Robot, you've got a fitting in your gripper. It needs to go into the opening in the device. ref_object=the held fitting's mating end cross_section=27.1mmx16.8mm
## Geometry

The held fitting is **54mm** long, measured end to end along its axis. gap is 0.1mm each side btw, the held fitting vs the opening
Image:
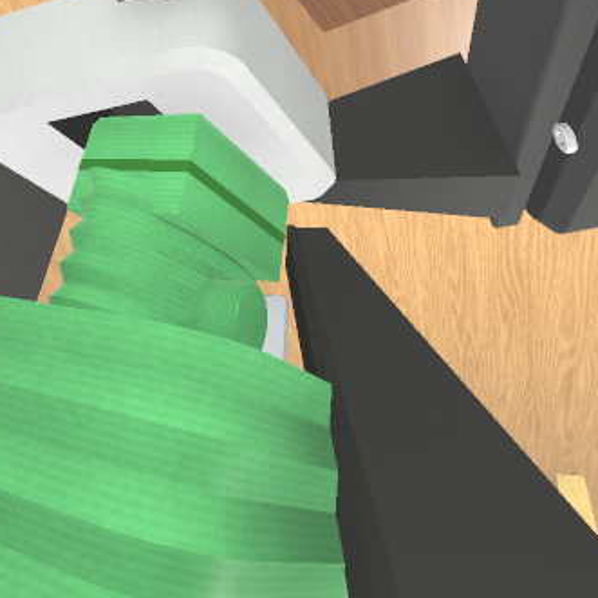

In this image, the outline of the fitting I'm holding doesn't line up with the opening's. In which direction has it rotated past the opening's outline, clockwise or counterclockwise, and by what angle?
Counterclockwise, 3°.
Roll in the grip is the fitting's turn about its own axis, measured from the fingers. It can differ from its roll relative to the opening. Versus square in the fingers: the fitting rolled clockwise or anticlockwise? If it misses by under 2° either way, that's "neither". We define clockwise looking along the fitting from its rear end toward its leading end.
Anticlockwise
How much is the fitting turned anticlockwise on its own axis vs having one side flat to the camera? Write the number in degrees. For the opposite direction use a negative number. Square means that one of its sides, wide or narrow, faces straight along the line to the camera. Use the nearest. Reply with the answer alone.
34
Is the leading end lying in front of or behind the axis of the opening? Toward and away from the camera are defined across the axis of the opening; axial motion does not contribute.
In front
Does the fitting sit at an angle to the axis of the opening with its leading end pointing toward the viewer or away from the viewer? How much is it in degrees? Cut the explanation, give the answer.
Toward, 6°
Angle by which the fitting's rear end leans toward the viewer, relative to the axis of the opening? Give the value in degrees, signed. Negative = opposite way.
-6
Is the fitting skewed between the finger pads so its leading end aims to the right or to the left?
Right
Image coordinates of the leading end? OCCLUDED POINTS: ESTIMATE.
[197, 155]
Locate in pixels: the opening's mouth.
[143, 150]
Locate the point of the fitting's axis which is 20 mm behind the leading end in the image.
[164, 310]
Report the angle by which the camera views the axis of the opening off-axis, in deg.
66°
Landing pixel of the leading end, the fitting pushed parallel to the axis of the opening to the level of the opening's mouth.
[198, 129]
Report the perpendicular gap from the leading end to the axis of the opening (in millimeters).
11.5 mm
